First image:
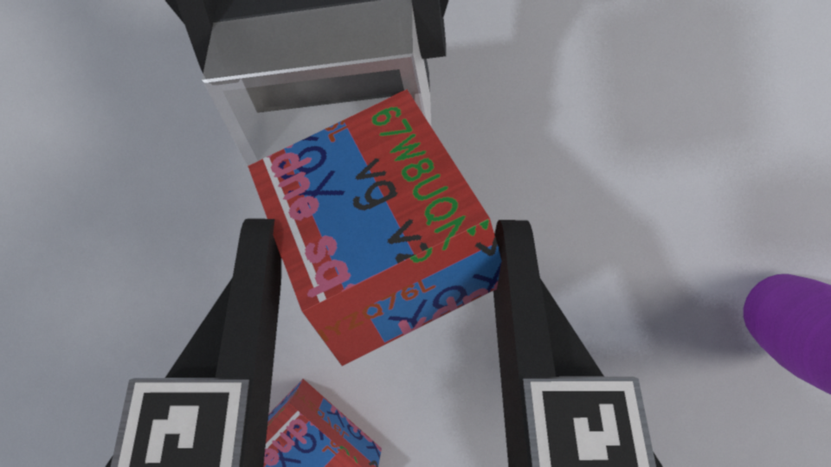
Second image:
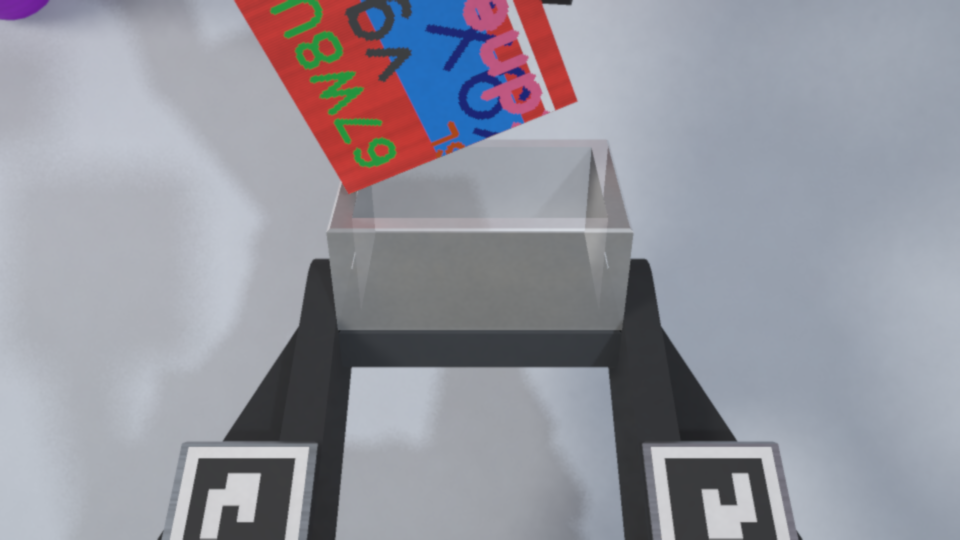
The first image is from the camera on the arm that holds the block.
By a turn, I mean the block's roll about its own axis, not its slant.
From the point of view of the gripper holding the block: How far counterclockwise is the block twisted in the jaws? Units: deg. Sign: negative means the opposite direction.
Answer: 16.9

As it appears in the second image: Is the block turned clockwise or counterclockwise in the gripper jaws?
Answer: Counterclockwise

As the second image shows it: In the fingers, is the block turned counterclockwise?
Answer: Yes

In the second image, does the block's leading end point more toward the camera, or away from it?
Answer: Away

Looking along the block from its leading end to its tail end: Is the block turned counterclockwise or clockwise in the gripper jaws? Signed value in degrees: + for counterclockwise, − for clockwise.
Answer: -16.9
